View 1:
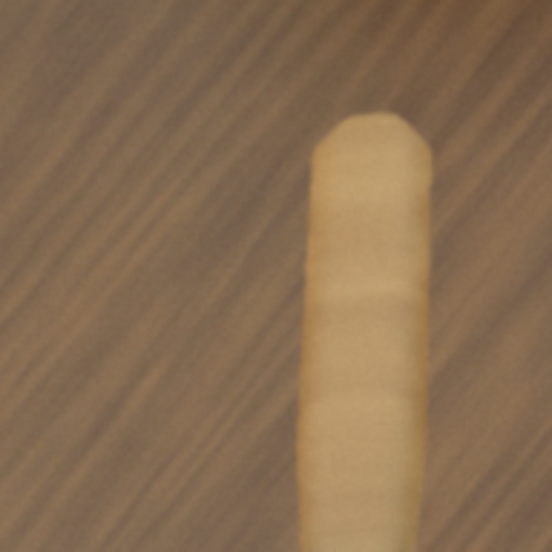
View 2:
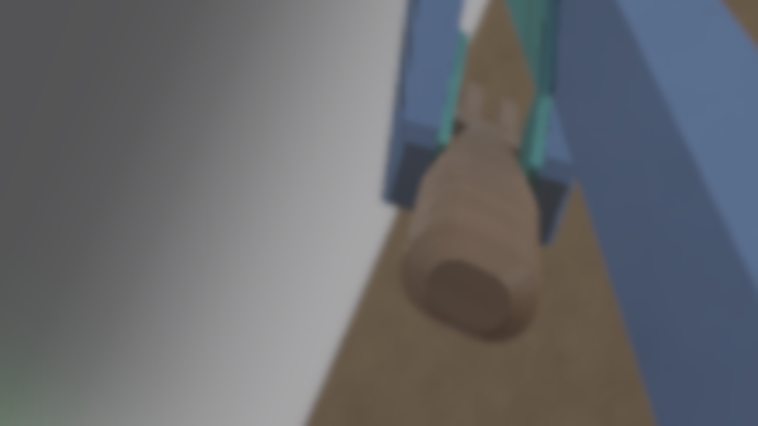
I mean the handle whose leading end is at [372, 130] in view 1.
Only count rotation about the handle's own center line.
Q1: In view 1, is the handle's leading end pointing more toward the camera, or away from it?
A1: away

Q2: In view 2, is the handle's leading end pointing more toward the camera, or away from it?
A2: toward

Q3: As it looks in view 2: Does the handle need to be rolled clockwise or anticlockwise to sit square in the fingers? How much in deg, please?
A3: anticlockwise, 11°
